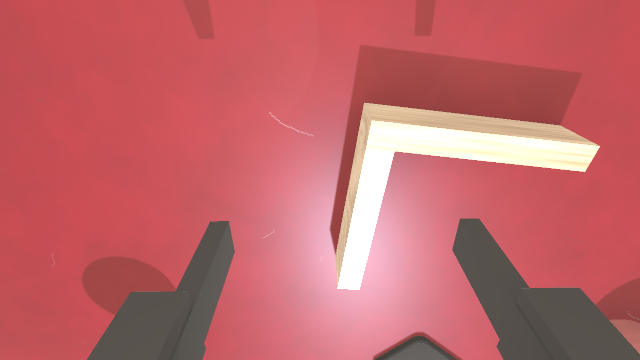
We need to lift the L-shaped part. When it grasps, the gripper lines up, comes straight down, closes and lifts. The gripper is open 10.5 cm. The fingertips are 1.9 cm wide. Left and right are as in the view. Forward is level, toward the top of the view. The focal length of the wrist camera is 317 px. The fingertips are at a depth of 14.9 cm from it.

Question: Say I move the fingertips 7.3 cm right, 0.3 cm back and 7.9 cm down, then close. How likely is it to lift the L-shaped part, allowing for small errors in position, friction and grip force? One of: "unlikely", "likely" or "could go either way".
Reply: unlikely

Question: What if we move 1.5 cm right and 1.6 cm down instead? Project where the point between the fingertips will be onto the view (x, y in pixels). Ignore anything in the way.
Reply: (371, 216)

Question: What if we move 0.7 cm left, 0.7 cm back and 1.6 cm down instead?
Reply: (327, 225)

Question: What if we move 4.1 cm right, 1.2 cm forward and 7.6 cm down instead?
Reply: (398, 147)

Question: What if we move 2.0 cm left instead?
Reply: (302, 235)

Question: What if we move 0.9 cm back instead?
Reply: (343, 251)

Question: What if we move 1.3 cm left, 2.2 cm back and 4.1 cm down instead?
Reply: (317, 221)

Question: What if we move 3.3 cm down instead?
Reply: (340, 197)

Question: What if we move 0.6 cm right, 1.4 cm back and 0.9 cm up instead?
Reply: (357, 270)
